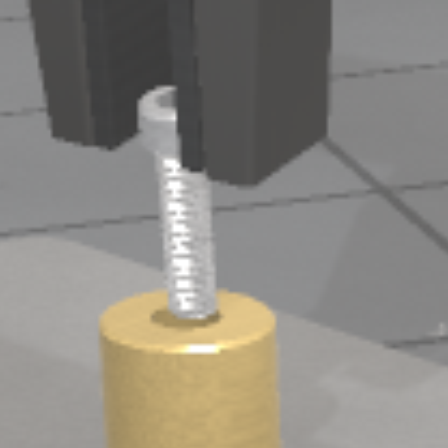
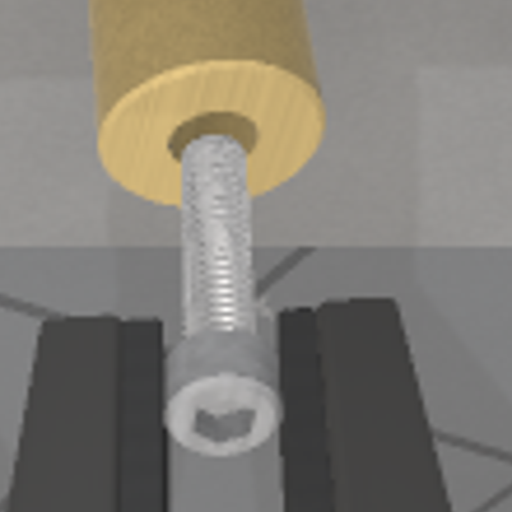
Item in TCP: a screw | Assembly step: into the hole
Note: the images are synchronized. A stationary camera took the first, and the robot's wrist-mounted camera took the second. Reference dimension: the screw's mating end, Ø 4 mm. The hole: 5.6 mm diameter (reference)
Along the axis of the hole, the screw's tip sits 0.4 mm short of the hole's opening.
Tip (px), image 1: (193, 308)
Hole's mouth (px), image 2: (213, 140)
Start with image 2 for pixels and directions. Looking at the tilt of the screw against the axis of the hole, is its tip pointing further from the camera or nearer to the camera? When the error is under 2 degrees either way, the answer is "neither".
Further
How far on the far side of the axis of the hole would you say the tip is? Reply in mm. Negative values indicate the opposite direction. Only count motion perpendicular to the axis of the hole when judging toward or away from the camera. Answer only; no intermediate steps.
1
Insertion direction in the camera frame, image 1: [0.10, 0.97, 0.23]
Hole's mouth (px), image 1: (186, 316)
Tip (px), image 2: (213, 155)
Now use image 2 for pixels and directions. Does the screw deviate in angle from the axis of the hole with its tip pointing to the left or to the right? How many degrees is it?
Right, 4 degrees
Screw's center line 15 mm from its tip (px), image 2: (221, 361)
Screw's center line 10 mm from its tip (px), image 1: (184, 198)
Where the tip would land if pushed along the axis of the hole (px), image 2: (212, 149)
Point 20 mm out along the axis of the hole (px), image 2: (253, 454)
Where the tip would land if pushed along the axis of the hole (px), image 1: (193, 313)
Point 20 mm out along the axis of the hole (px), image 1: (173, 79)
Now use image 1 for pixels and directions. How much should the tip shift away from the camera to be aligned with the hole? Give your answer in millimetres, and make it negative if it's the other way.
-1
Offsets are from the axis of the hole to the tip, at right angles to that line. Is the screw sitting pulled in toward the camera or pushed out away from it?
Pushed out away from the camera, 1 mm.
